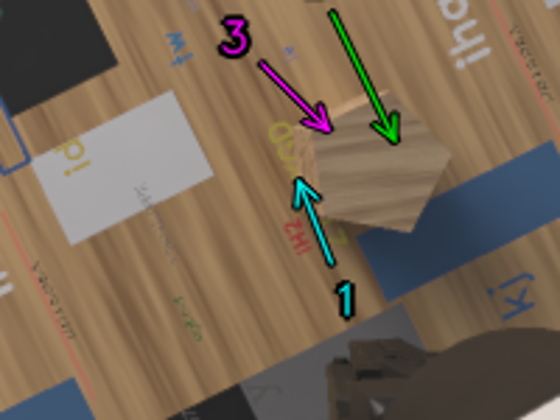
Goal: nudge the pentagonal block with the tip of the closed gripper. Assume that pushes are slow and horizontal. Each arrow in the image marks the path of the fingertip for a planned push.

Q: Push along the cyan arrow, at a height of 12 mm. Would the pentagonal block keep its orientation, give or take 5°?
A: No.
